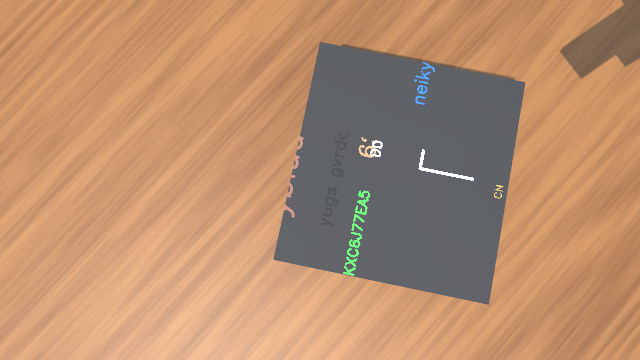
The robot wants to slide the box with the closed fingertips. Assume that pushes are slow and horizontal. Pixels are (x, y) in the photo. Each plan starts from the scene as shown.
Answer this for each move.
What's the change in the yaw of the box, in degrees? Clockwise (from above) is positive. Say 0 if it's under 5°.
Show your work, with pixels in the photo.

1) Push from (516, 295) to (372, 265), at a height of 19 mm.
Center of mass: (394, 177)
Looking along the push, its line passes 42 mm left of the center of mass.
Pushing on the left turns it clockwise.
Answer: 36

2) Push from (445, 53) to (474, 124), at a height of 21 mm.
Center of mass: (394, 177)
Looking along the push, its line passes 47 mm left of the center of mass.
Pushing on the left turns it clockwise.
Answer: 19
